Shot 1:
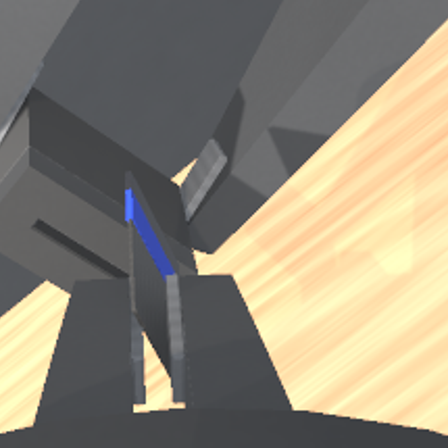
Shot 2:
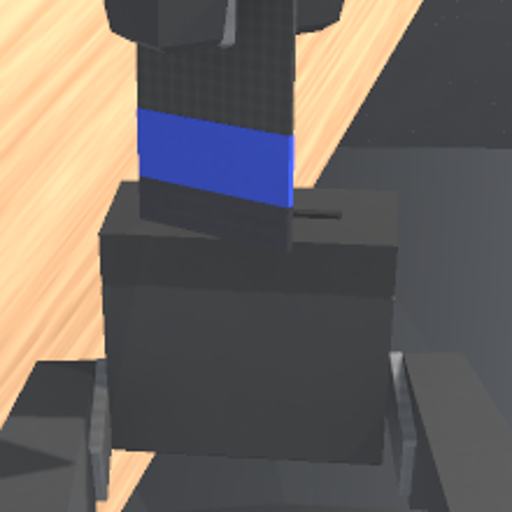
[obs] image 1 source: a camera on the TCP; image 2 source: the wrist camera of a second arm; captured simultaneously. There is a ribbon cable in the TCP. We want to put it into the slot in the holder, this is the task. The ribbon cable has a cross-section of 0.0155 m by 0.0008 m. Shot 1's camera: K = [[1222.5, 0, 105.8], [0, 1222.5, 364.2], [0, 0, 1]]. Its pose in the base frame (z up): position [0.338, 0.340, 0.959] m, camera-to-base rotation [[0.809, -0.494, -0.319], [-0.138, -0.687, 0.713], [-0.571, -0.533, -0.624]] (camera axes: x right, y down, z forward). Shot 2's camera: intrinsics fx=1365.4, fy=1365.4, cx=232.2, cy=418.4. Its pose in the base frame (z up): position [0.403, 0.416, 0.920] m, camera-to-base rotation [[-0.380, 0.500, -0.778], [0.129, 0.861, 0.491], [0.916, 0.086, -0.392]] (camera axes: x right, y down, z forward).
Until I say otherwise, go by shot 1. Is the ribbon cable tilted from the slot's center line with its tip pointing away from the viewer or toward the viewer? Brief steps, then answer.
If it were straight, the ribbon cable would be seen about 31° from end-on
It's seen about 35° from end-on
Its tail end leans 35 - 31 = 4° away from the viewer, so its tip points toward the viewer
Final answer: Toward

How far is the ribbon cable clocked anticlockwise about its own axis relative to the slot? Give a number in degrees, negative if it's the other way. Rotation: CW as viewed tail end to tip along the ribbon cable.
-28

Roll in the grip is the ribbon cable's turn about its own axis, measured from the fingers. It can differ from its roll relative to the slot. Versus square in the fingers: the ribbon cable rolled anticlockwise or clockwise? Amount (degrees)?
Anticlockwise, 21°

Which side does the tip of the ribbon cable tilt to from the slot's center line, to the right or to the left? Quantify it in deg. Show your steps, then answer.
Tip at (152, 219)
20 mm back along its center line: (159, 322)
If it were straight, that would be at (168, 312)
The difference has a component of 10.1 px to the left
At about 8.98 px/mm, that's 10.1 / 8.98 = 1.1 mm
Its tail end leans asin(1.1 / 20) = 3° that way, so its tip points to the right
Final answer: Right, 3°

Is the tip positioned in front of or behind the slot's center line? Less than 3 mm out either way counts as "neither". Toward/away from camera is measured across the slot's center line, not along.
In front

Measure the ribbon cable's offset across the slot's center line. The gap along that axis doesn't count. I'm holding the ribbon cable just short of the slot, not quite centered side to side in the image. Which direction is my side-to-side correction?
Leftward.
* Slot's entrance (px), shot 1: (87, 255)
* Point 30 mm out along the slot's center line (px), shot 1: (100, 403)
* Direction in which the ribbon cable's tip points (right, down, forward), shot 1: [-0.01, -0.66, 0.75]
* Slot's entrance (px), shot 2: (252, 211)
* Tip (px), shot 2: (213, 234)
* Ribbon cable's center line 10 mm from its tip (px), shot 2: (213, 120)
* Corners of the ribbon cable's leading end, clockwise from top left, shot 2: (139, 218), (145, 216), (291, 251), (287, 253)
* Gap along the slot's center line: 2.1 mm
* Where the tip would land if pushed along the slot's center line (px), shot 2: (213, 256)
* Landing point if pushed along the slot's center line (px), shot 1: (151, 211)
